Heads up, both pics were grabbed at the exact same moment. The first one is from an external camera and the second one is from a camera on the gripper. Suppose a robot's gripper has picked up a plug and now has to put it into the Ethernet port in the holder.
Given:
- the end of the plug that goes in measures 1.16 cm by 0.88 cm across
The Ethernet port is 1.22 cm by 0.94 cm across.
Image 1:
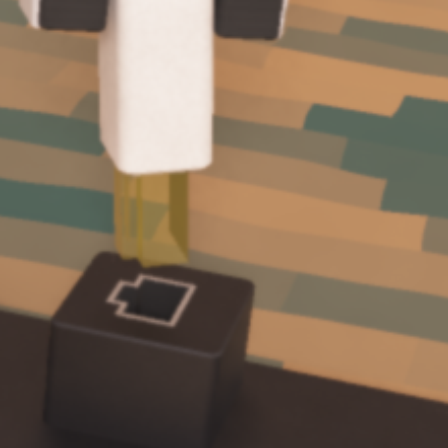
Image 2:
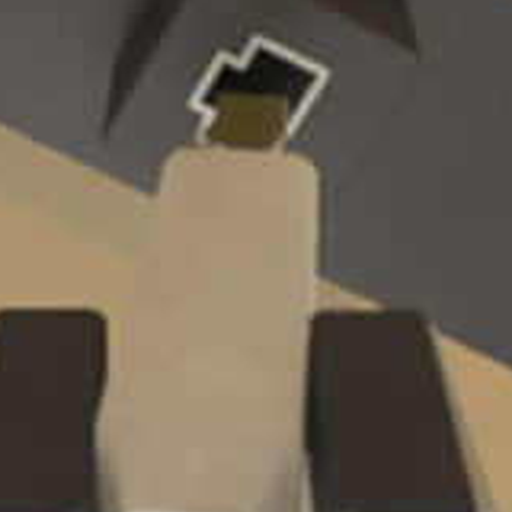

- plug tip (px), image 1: (156, 249)
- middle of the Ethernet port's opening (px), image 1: (156, 300)
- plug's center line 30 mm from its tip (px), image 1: (154, 51)
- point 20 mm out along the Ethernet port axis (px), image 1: (169, 176)
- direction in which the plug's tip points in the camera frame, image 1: [-0.03, 0.91, 0.42]
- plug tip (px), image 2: (252, 148)
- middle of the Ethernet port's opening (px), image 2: (260, 105)
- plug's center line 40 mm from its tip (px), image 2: (212, 410)
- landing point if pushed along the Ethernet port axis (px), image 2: (251, 106)
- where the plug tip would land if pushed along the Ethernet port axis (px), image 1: (150, 300)
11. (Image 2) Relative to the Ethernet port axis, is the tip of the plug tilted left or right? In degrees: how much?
right, 5 deg
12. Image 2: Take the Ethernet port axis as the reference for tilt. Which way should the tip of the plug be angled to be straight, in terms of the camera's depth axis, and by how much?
Toward the camera, 3°
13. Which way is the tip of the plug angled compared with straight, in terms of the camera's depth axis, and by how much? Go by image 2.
Away from the camera, 3°
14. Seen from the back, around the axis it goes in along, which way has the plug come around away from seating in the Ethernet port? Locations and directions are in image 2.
Counterclockwise
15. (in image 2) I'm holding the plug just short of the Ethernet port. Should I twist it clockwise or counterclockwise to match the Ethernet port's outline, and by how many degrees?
Clockwise, 28 degrees.
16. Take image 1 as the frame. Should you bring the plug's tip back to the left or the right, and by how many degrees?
The left, 6°
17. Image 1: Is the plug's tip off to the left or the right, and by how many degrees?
The right, 6°
